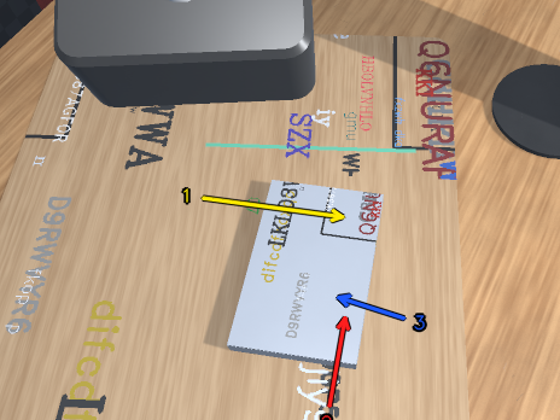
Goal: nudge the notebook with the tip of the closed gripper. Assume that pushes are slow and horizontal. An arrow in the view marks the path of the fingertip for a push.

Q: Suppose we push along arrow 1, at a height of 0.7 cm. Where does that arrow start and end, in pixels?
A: From [203, 198] to [342, 216]

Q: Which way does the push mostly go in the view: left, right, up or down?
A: right

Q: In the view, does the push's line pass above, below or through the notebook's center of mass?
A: Above it

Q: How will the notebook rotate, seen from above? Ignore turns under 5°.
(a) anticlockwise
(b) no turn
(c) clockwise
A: c
